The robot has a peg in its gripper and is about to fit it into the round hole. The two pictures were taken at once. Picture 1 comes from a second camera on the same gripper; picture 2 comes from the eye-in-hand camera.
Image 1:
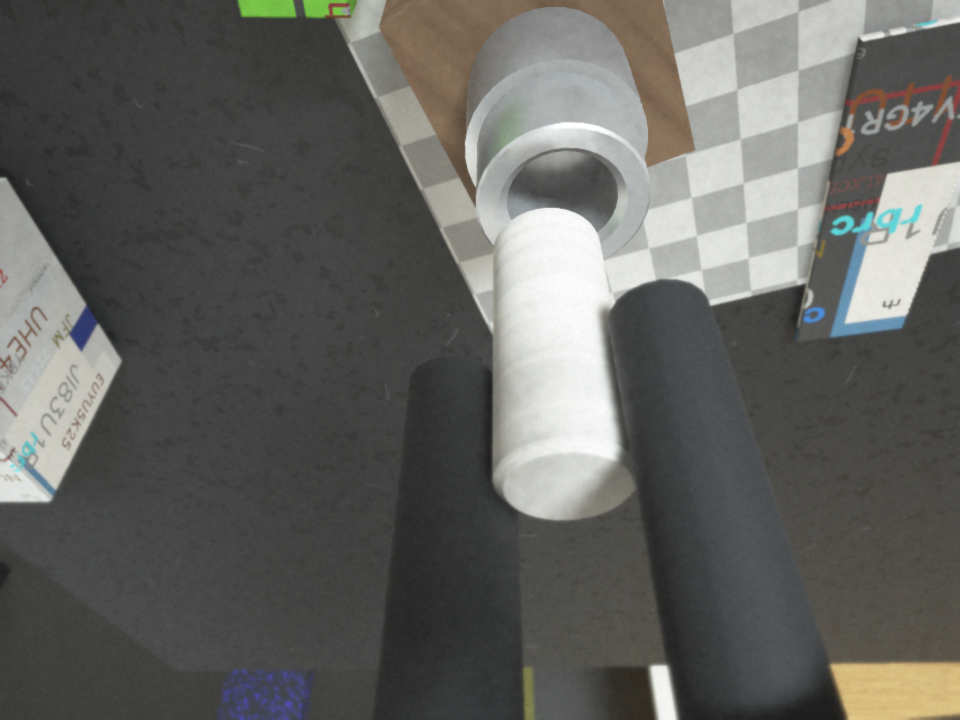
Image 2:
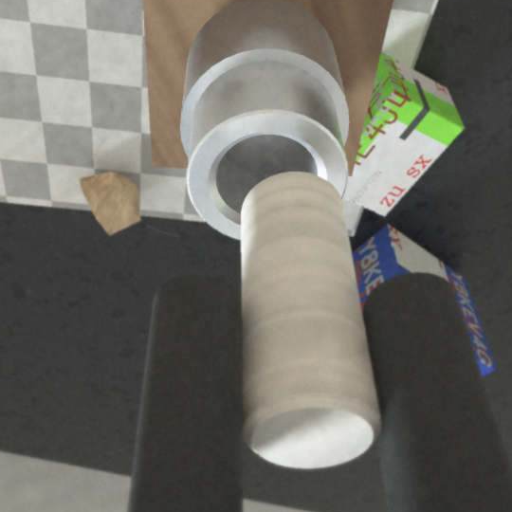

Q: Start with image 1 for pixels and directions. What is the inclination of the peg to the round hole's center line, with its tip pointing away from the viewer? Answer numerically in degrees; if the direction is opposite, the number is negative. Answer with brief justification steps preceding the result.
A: Tip at (545, 248)
30 mm back along its center line: (560, 410)
If it were straight, that would be at (560, 411)
The difference has a component of 1.6 px toward the viewer
At about 5.21 px/mm, that's 1.6 / 5.21 = 0.3 mm
Its tail end leans asin(0.3 / 30) = 1° that way, so its tip points away from the viewer
So: 1
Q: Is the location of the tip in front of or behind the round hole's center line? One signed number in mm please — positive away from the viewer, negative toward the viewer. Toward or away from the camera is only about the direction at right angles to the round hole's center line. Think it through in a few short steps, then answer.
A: Image 1: tip at (545, 248), round hole at (562, 206)
Image 2: tip at (291, 209), round hole at (267, 184)
Let g be the gap along the axis, d the offset away from image 1's camera, and s the offset to the right in image 1
s ≈ -3.2 mm
In image 1 it looks 5.7 mm out along the axis: 0.58 g + 0.81 d + 0.02 s = 5.7
In image 2 it looks 4.1 mm out along the axis: 0.59 g - 0.75 d - 0.3 s = 4.1
Solving: g = 7.5 mm, d = 1.7 mm
So: 1.7
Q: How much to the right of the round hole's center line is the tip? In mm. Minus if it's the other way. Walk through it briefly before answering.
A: Tip at (545, 248), round hole at (562, 206)
Gap along the axis ≈ 7.4 mm
Pushed straight in, it lands at (543, 218)
Its miss has a component of 20.7 px to the left
Scale that way ≈ 6.58 px/mm
Offset = 20.7 / 6.58 = 3.1 mm
So: -3.1
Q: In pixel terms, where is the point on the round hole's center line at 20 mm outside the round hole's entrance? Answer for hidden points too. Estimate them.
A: (574, 295)
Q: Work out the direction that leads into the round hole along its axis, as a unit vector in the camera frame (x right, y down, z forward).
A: [0.01, -0.75, 0.67]
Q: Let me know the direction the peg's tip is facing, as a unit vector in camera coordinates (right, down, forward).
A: [0.01, -0.74, 0.67]
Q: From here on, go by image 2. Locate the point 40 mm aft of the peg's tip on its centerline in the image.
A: (311, 437)
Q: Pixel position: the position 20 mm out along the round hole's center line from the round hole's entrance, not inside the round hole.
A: (271, 269)
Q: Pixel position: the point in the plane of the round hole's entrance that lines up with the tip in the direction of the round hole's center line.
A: (288, 180)
